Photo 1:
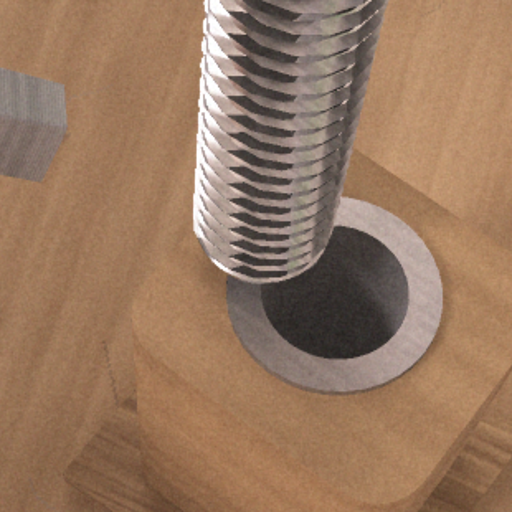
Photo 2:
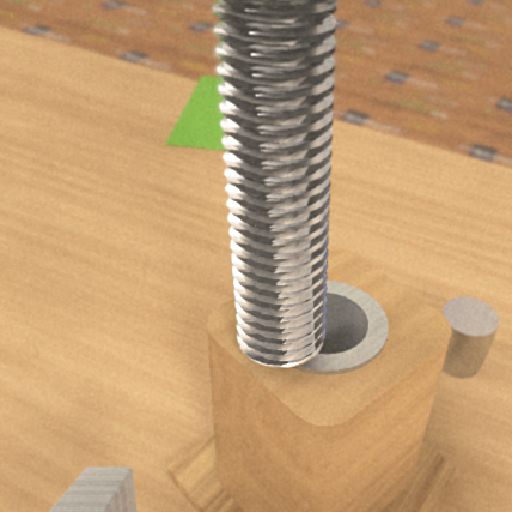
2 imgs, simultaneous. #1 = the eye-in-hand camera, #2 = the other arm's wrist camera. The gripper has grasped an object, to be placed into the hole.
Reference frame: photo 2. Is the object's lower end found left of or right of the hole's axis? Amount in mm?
9.9 mm left
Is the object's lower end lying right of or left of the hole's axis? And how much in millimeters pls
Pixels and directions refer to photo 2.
9.9 mm left
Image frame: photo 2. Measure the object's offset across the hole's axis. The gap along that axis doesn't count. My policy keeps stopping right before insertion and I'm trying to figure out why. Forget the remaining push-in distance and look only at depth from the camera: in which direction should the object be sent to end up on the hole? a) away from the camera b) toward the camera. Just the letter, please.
a
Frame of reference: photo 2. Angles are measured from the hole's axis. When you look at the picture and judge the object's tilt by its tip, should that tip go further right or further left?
The tip should go further left.
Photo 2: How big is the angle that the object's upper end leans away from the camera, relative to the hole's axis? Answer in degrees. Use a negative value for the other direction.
0.9
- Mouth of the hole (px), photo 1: (335, 291)
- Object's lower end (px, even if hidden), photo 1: (262, 227)
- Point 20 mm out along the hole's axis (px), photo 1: (354, 219)
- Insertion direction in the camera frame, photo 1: [-0.04, 0.33, 0.94]
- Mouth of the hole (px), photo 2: (325, 321)
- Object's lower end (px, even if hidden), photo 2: (281, 338)
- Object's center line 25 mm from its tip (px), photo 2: (280, 249)
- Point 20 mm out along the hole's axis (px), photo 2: (331, 256)
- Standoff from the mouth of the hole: 2.8 mm
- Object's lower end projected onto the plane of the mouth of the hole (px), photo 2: (281, 347)
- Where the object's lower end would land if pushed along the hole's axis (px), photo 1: (260, 236)
